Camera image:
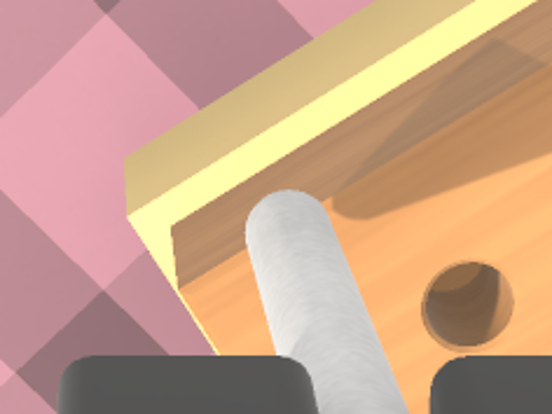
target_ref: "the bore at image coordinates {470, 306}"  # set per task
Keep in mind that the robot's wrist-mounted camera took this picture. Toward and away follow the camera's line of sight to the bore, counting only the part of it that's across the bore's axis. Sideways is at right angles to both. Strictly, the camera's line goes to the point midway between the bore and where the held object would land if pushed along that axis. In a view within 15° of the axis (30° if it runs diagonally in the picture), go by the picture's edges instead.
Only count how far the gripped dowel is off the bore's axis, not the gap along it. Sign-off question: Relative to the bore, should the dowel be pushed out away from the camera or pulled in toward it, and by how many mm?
Out away from the camera, 13 mm

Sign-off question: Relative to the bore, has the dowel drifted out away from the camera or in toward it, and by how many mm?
In toward the camera, 13 mm

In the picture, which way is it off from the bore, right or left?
left

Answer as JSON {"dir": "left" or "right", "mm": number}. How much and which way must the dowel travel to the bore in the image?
{"dir": "right", "mm": 10}

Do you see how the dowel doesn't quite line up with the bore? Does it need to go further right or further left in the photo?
It needs to go further right.
